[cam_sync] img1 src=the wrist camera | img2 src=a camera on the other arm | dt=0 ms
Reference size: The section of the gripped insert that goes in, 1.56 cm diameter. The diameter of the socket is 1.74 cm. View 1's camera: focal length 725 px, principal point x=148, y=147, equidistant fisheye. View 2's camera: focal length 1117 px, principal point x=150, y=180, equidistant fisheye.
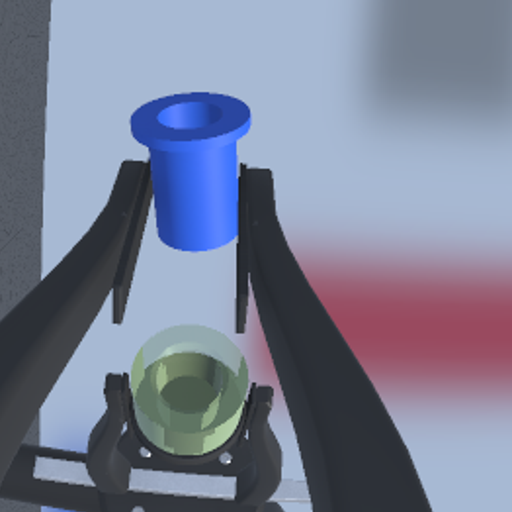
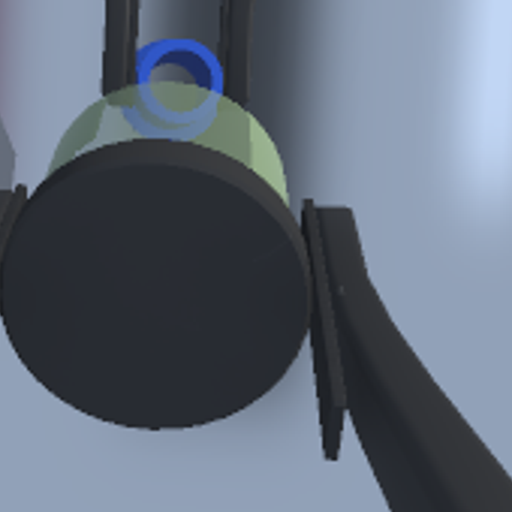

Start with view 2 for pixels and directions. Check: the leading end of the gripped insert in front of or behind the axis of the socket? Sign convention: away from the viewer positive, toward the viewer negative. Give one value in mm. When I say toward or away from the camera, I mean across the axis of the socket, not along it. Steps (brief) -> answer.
View 2: leading end at x=180, y=80, socket at x=166, y=194
View 1: leading end at x=198, y=228, socket at x=189, y=377
Let g be the gap along the axis, d the offset away from view 2's camera, and s the offset to the right in view 2
s ≈ 0.3 mm
In view 2 it looks 21.0 mm out along the axis: 0.42 g - 0.91 d = 21.0
In view 1 it looks 27.9 mm out along the axis: 0.36 g + 0.93 d + 0.04 s = 27.9
Solving: g = 62.5 mm, d = 5.8 mm
=> 5.8

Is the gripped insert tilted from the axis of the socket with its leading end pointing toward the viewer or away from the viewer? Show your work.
Leading end at x=180, y=80
10 mm back along its center line: x=175, y=85
If it were straight, that would be at x=182, y=64
The difference has a component of 20.8 px away from the viewer
At about 4.96 px/mm, that's 20.8 / 4.96 = 4.2 mm
Its rear end leans asin(4.2 / 10) = 25° that way, so its leading end points toward the viewer
=> toward
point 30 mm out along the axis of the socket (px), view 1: x=192, y=329
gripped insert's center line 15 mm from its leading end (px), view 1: x=193, y=157
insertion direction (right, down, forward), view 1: [0.03, 0.63, 0.77]
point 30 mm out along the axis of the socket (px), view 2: x=175, y=113
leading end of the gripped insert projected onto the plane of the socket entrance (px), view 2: x=164, y=234
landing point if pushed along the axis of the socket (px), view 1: x=191, y=357

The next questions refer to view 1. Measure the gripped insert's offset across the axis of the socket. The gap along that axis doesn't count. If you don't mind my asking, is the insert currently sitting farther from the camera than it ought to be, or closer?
farther

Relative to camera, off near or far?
Far
